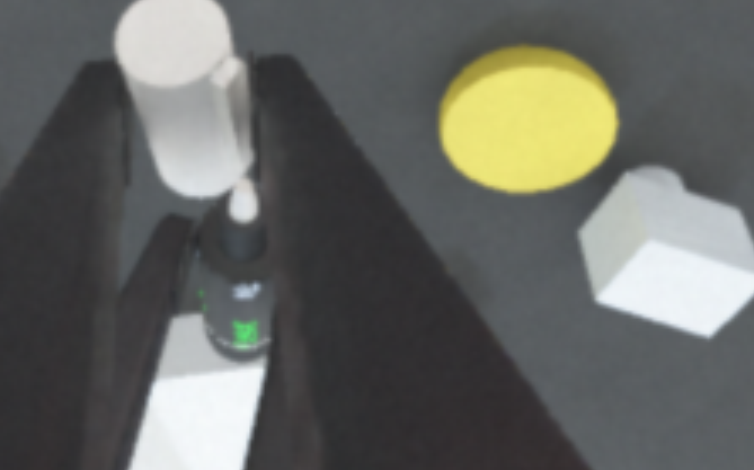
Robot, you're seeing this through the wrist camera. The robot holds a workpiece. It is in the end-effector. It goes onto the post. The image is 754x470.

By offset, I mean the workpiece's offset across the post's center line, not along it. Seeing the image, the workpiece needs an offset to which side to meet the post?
The right
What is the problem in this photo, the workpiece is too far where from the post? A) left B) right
A
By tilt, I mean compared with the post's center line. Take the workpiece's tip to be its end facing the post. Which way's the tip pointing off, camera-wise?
Toward the camera.
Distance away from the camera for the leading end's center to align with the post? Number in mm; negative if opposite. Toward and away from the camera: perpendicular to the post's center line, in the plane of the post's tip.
+2.1
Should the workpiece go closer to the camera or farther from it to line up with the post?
Farther
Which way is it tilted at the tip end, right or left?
right
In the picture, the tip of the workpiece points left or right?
right
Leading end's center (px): (203, 152)
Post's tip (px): (243, 186)
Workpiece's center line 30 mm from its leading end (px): (176, 51)
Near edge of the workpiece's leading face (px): (204, 197)
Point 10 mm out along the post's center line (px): (243, 163)
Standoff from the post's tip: 20.0 mm
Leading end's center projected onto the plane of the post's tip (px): (207, 199)
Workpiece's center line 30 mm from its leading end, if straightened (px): (197, 61)
